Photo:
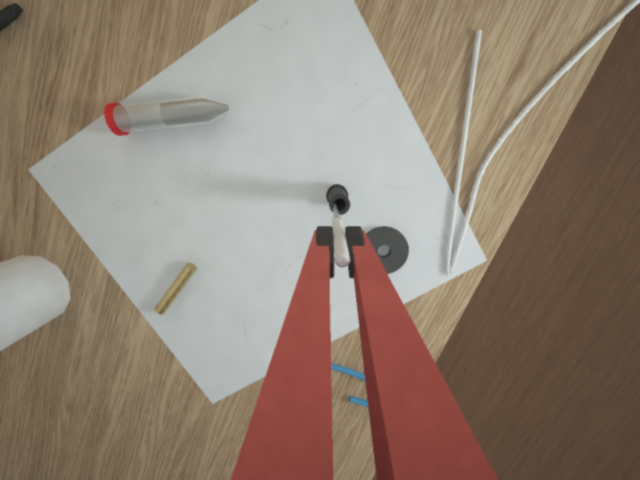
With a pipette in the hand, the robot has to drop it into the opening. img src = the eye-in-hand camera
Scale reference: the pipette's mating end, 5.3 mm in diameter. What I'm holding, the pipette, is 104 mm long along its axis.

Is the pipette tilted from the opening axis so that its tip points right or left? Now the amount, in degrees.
0 degrees
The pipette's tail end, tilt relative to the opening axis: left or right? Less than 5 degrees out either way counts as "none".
none
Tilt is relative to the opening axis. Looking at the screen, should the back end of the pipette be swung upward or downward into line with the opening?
upward
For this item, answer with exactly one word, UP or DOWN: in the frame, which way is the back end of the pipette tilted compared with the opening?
DOWN
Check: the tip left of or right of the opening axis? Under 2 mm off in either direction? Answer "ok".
Left
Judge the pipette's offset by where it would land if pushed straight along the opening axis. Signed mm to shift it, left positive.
-3.5 mm
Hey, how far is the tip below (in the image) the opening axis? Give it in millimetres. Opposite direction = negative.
-0.5
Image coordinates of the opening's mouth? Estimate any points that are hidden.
(339, 204)
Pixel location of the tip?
(334, 204)
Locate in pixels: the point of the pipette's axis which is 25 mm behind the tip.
(335, 213)
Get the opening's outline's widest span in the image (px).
13
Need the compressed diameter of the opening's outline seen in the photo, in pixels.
13
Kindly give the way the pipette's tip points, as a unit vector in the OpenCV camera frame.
[0.03, -0.29, 0.96]
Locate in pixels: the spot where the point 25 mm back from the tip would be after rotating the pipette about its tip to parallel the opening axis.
(335, 210)
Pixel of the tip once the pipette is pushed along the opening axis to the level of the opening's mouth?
(334, 203)
